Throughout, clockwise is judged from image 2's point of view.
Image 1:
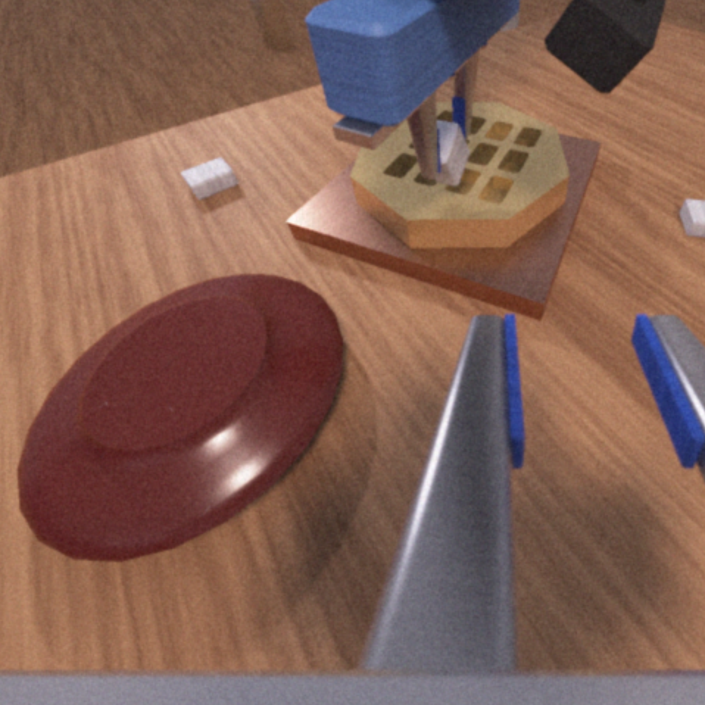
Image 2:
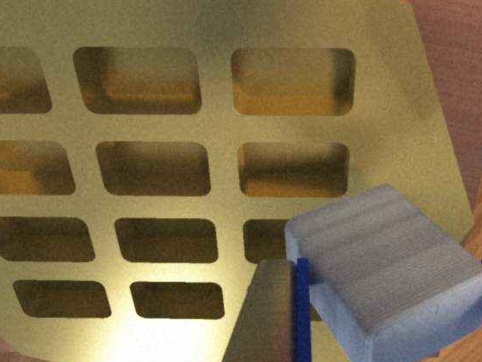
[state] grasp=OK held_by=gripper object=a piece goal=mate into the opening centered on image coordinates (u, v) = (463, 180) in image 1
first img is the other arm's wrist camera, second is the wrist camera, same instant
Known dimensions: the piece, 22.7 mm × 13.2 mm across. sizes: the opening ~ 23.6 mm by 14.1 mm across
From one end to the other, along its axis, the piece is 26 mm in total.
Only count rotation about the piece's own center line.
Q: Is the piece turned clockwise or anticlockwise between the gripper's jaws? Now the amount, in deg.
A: 3° anticlockwise
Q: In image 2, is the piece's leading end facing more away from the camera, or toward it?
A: Away
